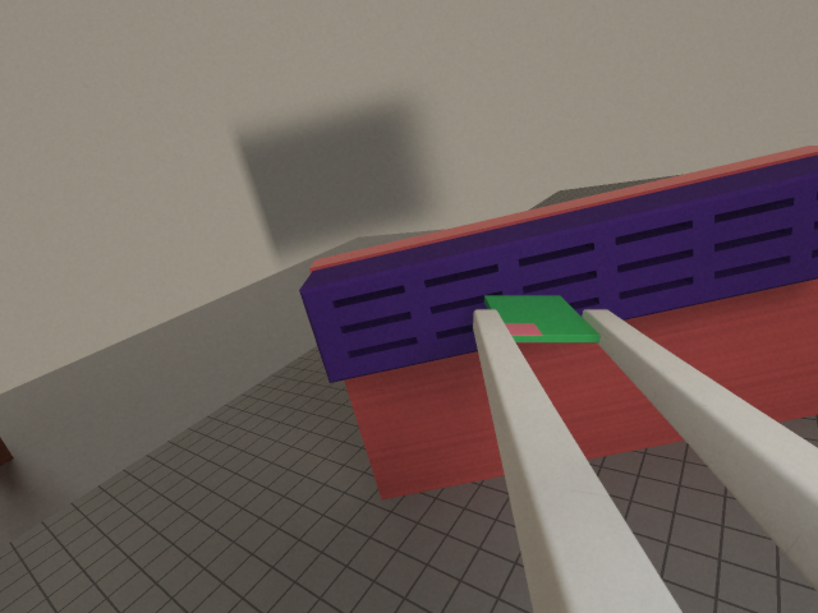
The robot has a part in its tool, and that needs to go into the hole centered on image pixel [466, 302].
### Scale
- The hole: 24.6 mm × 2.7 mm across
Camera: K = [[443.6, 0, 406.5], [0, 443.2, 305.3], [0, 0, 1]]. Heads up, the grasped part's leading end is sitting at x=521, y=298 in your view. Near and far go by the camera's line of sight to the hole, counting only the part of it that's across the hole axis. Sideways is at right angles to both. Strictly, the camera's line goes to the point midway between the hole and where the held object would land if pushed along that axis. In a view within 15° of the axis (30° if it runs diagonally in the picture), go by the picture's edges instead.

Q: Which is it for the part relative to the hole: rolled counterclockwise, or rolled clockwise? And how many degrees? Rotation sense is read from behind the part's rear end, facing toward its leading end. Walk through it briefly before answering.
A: Across its leading end, its midline runs from x=484, y=298 to x=559, y=298
Matched to the hole, that would run from x=484, y=306 to x=559, y=290
So it's rolled about 13° clockwise
So: 13 degrees clockwise
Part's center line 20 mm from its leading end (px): x=539, y=321
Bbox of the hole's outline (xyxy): [430, 291, 503, 314]
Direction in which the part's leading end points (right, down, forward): [0.00, -0.34, 0.94]
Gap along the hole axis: 6.5 mm
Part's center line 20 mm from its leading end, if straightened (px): x=540, y=321
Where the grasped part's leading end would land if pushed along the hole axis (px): x=516, y=292
